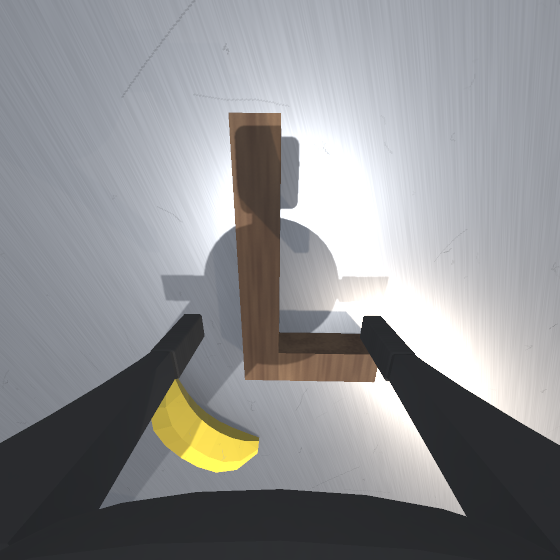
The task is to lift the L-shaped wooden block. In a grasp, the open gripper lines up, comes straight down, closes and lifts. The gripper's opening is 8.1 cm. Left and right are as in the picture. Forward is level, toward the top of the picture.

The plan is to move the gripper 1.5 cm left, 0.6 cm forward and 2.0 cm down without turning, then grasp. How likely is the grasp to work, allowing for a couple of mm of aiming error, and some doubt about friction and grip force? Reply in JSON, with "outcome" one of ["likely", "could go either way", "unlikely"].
{"outcome": "could go either way"}

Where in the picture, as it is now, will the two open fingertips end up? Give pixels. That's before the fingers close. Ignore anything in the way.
(189, 298) and (325, 299)

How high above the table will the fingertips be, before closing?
2.1 cm
